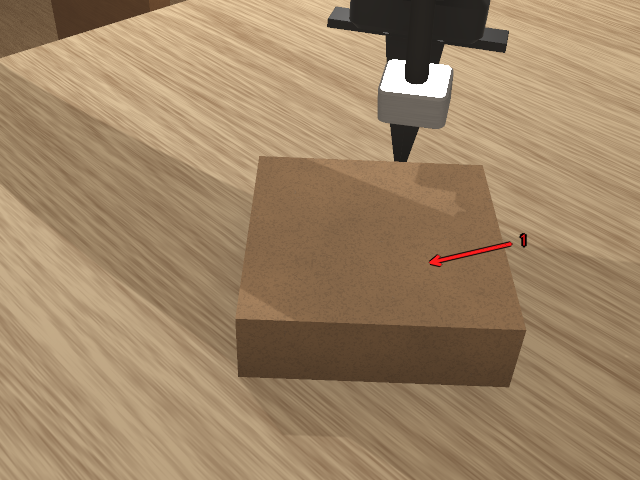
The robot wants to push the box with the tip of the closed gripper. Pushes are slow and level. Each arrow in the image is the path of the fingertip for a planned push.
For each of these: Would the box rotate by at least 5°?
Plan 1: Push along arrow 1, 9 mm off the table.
No
